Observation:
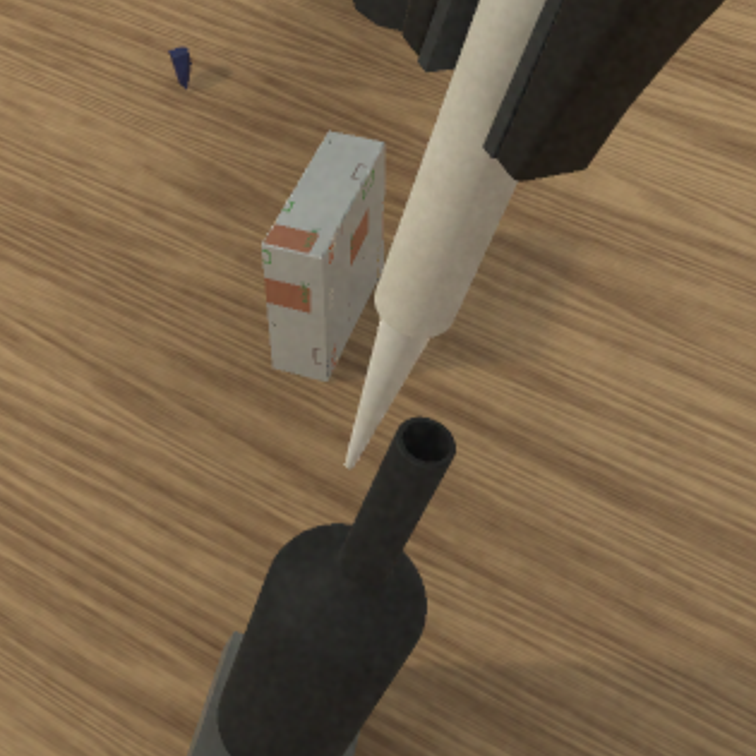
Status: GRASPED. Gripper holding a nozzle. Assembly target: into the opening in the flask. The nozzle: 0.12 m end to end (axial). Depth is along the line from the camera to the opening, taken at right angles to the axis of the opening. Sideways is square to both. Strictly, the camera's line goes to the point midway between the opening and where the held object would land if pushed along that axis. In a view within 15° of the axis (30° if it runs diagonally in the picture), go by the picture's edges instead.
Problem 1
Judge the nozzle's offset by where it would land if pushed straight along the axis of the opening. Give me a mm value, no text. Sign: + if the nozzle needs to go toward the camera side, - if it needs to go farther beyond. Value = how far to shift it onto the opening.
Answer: -14.6
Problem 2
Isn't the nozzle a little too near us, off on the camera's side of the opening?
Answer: Yes
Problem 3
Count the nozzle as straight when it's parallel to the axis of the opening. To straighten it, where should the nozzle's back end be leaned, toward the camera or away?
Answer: It should be leaned away from the camera.
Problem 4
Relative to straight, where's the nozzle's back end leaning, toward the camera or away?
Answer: It's leaning toward the camera.
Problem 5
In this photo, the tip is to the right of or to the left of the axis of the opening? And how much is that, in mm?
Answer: 11.9 mm left
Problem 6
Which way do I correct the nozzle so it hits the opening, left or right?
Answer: right
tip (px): (349, 465)
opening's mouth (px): (426, 441)
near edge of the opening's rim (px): (418, 459)
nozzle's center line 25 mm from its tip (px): (379, 392)
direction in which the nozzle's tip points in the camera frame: [-0.20, 0.48, 0.86]
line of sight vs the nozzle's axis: 34°
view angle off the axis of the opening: 40°
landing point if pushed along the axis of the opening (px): (347, 468)
